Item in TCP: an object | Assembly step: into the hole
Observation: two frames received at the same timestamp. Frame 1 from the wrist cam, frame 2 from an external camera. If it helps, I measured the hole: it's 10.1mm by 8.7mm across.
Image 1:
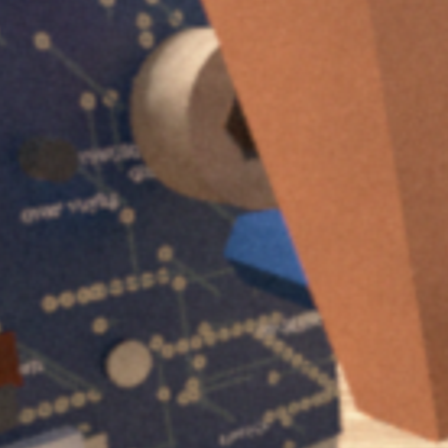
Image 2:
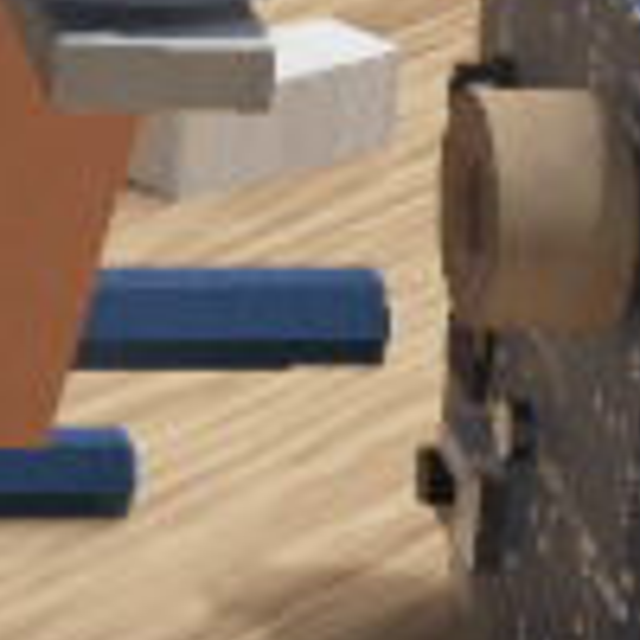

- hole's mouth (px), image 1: (265,121)
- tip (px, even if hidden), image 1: (255,246)
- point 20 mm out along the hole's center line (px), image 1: (378,134)
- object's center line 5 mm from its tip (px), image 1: (281,254)
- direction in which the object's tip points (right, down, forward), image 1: [-0.70, -0.25, 0.66]
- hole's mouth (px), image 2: (467,208)
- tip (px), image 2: (381,316)
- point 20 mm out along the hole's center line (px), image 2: (239,204)
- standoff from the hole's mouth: 4.9 mm
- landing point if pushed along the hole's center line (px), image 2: (436,317)
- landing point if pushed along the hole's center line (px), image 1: (231,240)

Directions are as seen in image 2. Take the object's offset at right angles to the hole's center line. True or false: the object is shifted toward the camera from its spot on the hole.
False

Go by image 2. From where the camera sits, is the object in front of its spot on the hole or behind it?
behind

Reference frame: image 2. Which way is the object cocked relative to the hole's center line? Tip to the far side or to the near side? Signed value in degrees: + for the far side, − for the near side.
-2

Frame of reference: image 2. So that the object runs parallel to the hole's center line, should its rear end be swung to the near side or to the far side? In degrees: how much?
2° to the near side

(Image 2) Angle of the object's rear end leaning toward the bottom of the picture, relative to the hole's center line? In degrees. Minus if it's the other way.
1

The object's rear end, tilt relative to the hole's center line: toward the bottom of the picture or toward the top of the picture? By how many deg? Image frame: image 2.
1° down
